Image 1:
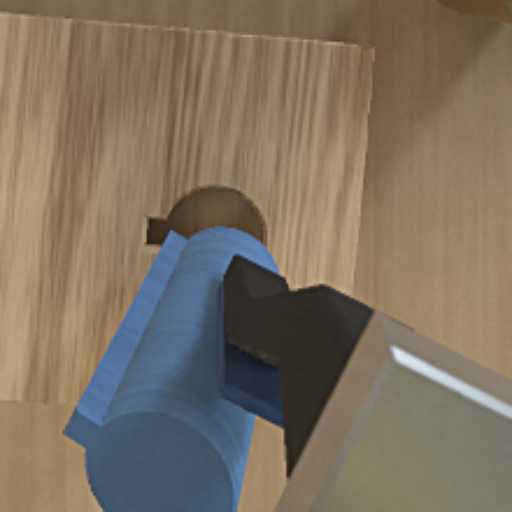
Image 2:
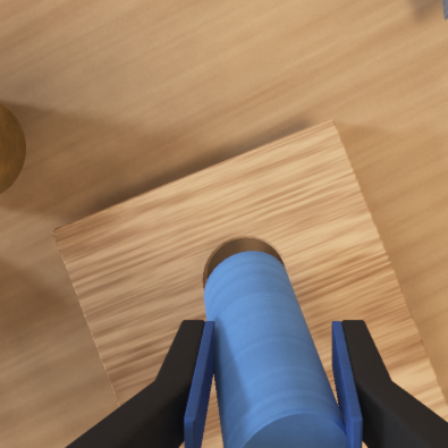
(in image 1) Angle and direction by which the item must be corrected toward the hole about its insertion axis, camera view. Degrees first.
22° counterclockwise
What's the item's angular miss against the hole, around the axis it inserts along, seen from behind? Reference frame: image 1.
22 degrees clockwise
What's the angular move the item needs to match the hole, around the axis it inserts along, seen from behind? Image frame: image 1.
22 degrees counterclockwise
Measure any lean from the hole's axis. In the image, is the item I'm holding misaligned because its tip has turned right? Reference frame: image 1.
Yes
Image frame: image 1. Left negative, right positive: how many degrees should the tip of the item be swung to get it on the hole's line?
-15°
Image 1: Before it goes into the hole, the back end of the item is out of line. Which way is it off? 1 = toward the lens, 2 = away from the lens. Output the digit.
2
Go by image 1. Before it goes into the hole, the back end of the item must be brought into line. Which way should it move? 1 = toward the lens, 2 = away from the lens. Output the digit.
1
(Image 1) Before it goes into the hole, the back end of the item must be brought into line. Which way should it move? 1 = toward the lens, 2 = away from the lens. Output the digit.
1
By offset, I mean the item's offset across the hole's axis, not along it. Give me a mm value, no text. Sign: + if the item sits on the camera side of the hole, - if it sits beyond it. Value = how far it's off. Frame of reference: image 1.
-2.6
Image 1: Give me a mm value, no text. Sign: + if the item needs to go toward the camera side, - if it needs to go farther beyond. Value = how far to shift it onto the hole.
2.6
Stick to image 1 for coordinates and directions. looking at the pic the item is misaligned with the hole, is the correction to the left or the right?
to the left
